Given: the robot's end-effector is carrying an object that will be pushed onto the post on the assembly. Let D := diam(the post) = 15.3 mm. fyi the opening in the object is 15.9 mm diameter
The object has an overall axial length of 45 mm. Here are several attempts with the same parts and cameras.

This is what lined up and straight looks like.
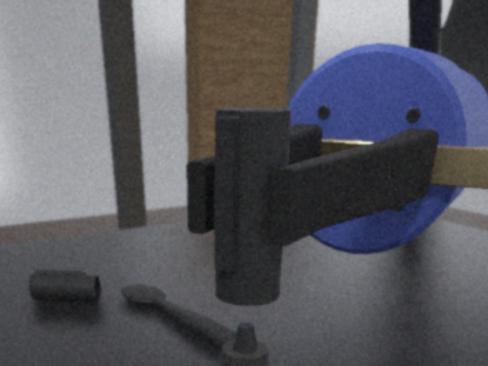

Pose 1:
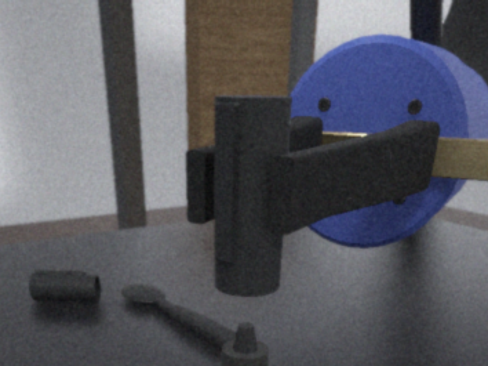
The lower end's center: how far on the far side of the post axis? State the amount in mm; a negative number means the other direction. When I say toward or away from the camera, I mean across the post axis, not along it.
0
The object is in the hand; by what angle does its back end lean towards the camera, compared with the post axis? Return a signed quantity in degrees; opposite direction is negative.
0
